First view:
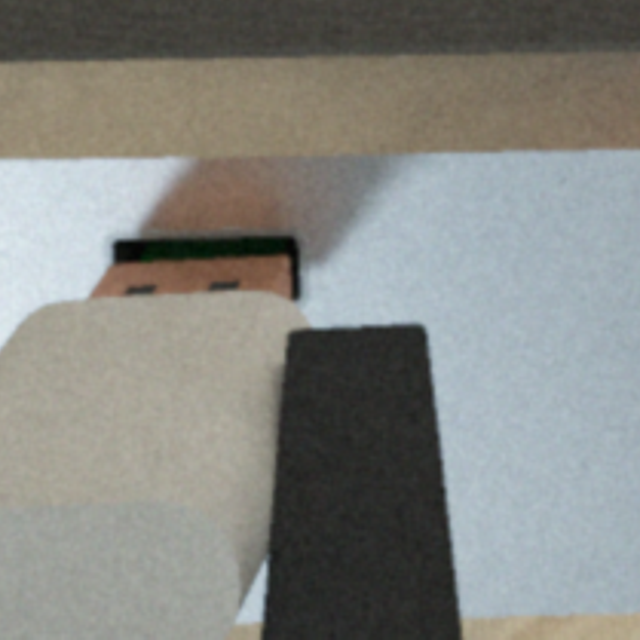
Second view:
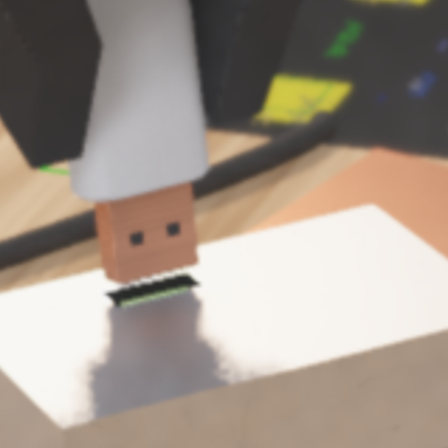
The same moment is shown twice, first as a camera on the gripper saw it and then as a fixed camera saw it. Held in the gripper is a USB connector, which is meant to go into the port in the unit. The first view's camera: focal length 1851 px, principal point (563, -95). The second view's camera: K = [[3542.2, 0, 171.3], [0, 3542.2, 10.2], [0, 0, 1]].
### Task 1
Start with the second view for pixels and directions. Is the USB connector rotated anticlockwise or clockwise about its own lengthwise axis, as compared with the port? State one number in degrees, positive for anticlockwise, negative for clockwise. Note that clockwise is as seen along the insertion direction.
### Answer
2
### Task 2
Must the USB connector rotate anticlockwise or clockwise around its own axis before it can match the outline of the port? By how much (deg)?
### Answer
2 deg clockwise
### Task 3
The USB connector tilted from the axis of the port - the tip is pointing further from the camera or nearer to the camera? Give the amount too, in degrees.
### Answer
9 deg nearer
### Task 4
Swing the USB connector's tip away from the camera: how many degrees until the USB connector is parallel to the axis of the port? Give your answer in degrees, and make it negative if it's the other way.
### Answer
9
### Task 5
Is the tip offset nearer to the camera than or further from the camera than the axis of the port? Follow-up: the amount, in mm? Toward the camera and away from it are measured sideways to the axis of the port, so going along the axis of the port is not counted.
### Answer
0.2 mm nearer
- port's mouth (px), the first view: (207, 270)
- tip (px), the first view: (200, 291)
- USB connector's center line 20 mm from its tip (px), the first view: (137, 415)
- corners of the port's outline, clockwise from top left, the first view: (110, 238), (298, 235), (302, 302), (116, 305)
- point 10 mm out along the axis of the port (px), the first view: (182, 349)
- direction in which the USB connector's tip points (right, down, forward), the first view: [-0.02, -0.13, 0.99]
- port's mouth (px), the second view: (152, 289)
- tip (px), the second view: (152, 272)
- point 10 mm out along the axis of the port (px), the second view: (149, 218)
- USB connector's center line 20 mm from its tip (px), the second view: (134, 123)
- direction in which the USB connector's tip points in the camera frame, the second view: [0.11, 0.97, 0.22]
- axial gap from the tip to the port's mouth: 2.5 mm
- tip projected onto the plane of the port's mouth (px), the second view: (152, 290)
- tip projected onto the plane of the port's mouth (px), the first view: (206, 273)
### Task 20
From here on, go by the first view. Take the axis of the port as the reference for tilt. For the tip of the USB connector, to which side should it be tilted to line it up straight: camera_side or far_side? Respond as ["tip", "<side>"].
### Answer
["tip", "camera_side"]
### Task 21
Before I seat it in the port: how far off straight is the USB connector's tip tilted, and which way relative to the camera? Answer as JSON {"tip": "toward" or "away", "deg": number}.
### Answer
{"tip": "away", "deg": 9}
